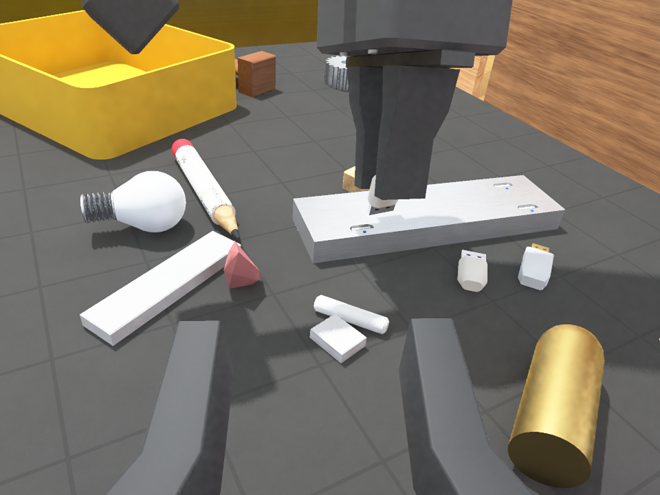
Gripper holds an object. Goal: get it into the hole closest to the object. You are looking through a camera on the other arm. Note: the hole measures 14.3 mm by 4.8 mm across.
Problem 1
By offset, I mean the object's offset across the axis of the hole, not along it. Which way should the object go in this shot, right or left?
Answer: It should go left.
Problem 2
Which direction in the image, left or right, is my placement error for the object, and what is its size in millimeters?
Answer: Right, 8.7 mm
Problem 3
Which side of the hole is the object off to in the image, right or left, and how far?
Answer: Right, 8.7 mm
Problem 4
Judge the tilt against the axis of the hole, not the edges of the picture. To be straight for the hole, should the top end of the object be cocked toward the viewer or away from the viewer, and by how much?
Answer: Away from the viewer, 20°
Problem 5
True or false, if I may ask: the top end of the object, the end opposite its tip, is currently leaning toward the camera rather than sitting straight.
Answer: True
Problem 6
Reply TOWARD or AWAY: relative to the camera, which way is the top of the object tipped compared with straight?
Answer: TOWARD
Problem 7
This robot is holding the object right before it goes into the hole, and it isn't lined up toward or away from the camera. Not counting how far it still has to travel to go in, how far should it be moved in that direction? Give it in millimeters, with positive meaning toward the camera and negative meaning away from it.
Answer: -16.4 mm
